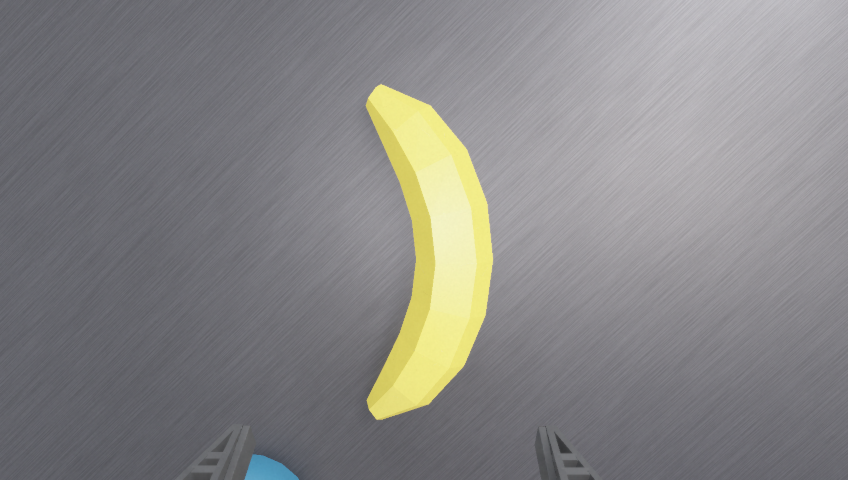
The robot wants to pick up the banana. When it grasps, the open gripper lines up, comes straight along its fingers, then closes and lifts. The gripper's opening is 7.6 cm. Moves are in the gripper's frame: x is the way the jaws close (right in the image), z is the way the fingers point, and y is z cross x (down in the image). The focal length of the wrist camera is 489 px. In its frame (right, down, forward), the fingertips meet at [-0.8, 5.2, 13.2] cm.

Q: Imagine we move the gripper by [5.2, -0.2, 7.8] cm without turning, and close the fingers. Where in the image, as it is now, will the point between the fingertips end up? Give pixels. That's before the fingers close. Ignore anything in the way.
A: [536, 254]

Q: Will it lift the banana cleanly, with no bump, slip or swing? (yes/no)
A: no
